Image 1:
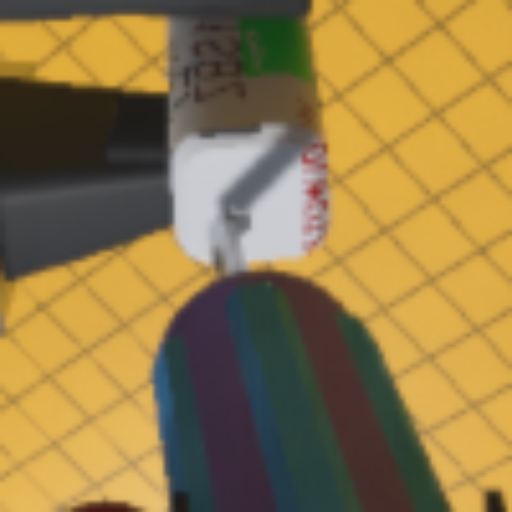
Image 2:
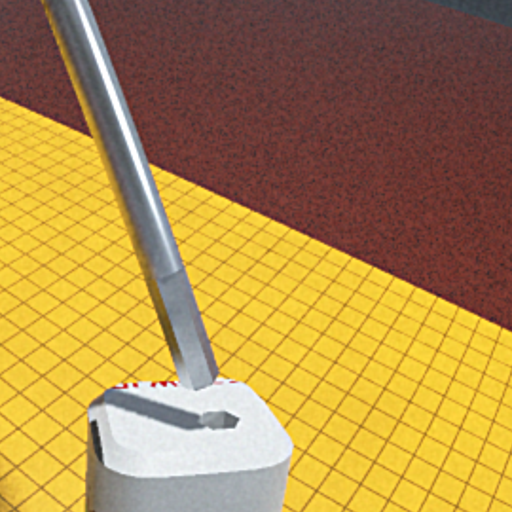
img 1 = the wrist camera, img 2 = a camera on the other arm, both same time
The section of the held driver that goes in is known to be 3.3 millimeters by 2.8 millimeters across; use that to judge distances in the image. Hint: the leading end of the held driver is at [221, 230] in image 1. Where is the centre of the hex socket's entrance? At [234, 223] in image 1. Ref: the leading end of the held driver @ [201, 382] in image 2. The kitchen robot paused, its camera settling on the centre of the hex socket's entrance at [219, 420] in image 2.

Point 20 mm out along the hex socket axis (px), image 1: [242, 340]
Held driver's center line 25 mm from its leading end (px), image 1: [240, 298]
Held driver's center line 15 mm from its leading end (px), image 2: [142, 211]
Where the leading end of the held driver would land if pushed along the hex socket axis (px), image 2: [197, 429]
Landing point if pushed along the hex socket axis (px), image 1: [219, 206]

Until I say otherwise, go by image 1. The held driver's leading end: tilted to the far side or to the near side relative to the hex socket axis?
Far side

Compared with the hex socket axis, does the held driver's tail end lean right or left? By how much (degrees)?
Right, 3°

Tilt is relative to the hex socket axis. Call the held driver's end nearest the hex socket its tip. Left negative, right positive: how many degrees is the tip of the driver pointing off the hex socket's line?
-3°

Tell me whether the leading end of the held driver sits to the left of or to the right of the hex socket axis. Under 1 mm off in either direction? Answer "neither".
Left

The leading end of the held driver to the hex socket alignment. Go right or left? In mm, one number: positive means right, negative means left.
1.4

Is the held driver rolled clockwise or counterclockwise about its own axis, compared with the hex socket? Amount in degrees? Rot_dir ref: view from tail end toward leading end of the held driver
Clockwise, 4°

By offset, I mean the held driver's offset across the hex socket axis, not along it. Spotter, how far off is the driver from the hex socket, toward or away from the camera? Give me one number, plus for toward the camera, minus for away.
+2.3 mm

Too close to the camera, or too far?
Too close.
